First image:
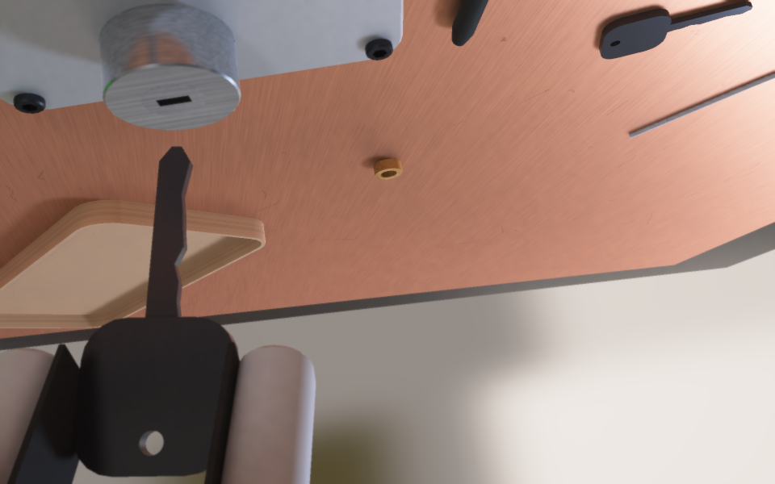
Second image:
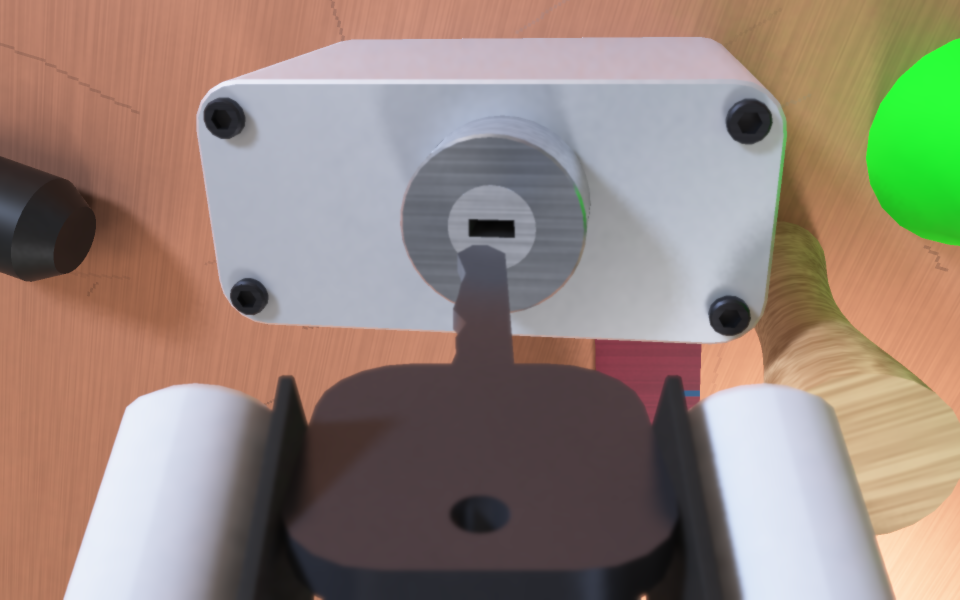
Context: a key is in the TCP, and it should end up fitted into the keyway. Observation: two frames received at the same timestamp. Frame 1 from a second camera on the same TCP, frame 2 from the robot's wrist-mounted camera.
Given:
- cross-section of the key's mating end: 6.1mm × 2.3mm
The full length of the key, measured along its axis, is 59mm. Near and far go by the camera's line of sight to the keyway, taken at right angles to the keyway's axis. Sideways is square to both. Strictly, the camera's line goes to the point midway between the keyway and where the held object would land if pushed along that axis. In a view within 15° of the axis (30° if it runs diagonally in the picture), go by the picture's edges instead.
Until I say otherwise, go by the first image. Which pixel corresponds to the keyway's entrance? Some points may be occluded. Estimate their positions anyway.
(174, 100)
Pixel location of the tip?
(178, 148)
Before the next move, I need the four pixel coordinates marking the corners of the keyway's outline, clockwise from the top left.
(155, 100), (188, 95), (192, 101), (160, 106)
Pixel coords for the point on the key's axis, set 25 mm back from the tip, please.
(168, 276)
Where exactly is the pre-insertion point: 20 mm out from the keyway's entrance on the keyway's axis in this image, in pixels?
(182, 195)
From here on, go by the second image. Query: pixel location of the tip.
(480, 253)
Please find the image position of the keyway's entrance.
(491, 228)
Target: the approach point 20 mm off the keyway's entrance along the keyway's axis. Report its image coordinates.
(467, 282)
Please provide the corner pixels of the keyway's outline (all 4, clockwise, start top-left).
(468, 218), (514, 220), (514, 238), (468, 236)
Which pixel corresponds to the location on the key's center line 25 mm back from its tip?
(480, 341)
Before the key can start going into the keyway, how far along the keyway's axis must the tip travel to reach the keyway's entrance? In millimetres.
10 mm
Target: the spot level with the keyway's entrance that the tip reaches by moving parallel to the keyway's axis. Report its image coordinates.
(491, 228)
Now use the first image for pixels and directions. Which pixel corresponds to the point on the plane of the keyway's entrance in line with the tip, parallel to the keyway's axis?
(174, 100)
